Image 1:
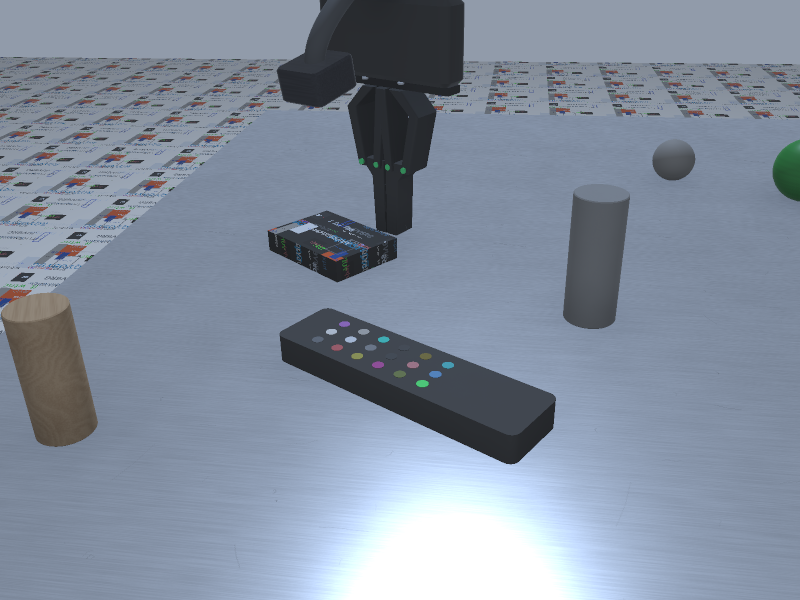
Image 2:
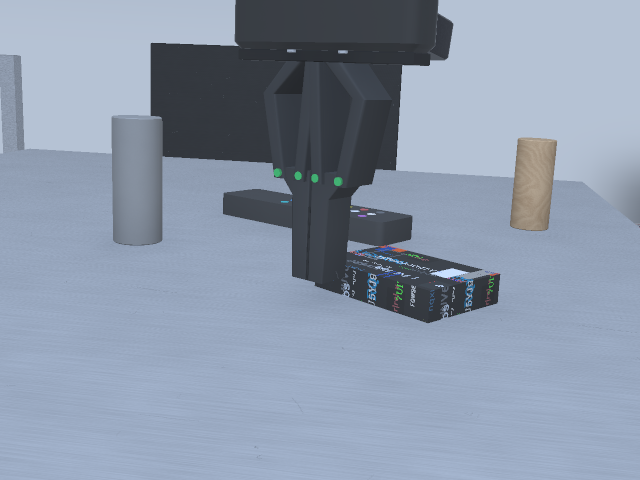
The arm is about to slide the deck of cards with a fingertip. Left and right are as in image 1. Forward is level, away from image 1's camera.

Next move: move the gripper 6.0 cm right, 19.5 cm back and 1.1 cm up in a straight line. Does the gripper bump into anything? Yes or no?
Yes
